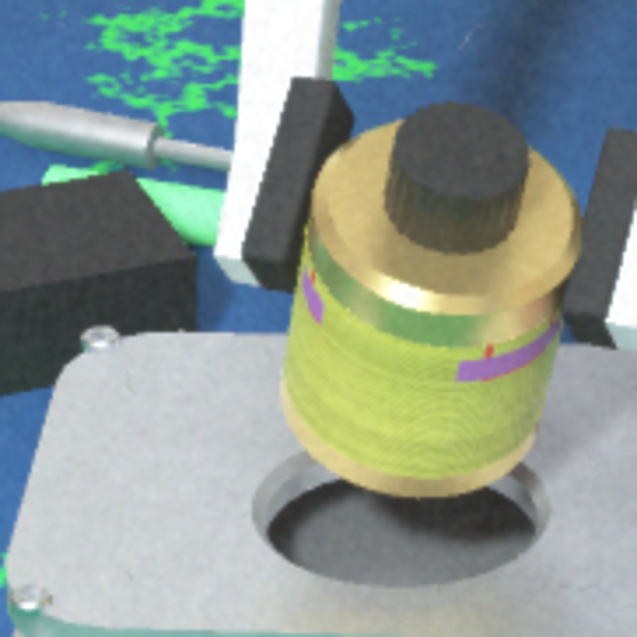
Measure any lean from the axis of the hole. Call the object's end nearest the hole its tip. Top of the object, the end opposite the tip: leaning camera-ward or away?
Camera-ward
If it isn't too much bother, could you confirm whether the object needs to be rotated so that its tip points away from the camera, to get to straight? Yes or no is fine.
No
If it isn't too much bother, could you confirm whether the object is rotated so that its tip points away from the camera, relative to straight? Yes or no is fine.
Yes
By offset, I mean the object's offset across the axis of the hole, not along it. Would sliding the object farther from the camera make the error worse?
Yes
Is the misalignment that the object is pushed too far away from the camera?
Yes
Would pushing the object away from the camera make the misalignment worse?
Yes
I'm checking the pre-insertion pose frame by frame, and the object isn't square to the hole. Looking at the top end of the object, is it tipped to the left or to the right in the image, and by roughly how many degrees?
To the right, about 7°
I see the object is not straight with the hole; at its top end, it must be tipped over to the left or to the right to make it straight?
It must be tipped to the left.
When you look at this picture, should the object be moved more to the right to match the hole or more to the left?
left
